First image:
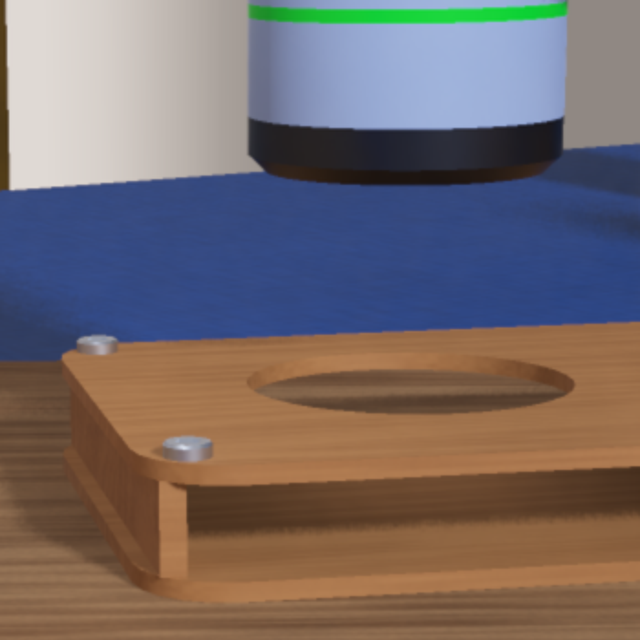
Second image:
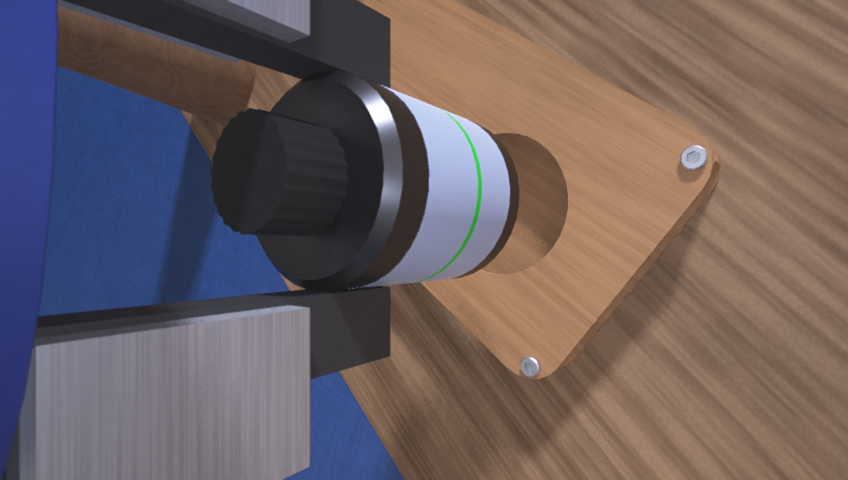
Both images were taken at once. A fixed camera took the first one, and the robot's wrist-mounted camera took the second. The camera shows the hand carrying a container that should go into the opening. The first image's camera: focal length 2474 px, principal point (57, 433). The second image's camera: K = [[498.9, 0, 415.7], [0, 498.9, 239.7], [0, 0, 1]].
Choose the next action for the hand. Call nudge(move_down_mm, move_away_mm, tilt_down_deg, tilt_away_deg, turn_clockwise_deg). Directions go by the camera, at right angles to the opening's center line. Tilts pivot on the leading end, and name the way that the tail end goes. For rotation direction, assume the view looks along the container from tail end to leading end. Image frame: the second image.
nudge(-0.6, 0.8, 0, 0, 0)
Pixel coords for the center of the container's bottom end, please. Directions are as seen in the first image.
(403, 169)
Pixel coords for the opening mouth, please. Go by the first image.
(409, 381)
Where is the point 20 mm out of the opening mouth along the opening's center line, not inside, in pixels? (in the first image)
(411, 220)
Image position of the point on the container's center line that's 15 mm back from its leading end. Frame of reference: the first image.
(405, 44)
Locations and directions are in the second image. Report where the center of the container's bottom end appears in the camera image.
(450, 200)
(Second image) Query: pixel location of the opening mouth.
(498, 204)
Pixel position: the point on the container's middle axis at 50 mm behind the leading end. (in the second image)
(282, 176)
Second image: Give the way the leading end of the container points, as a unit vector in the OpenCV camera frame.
[0.60, 0.01, 0.80]
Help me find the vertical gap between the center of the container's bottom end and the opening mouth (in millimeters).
26.2 mm
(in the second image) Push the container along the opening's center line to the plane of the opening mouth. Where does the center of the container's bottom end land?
(500, 206)
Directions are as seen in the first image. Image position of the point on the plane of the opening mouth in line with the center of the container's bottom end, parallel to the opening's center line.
(401, 381)
